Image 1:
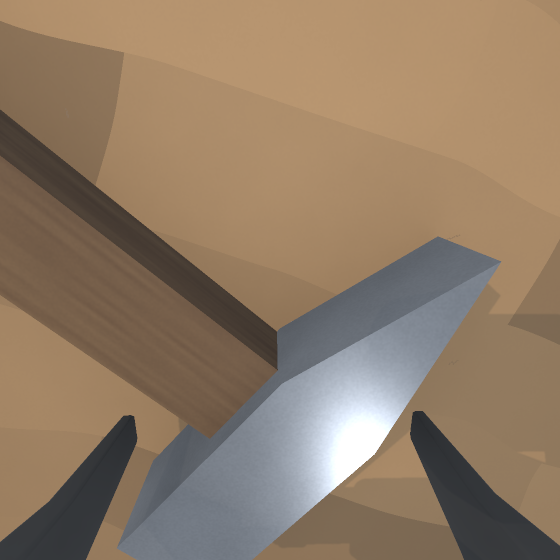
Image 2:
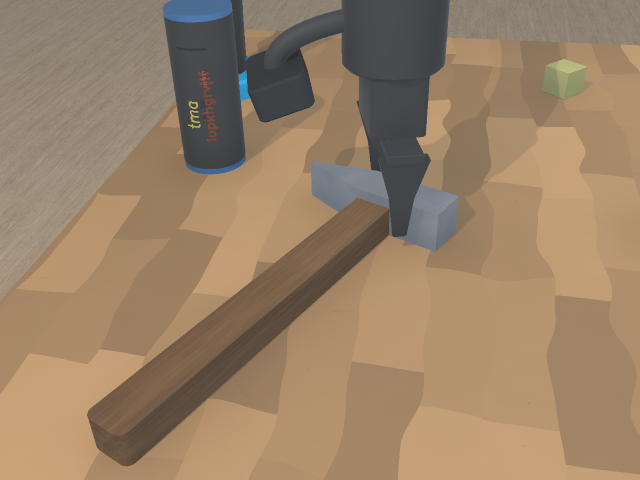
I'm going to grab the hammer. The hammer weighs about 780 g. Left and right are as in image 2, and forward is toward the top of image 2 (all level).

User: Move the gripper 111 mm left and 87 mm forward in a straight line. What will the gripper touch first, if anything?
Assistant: The hammer
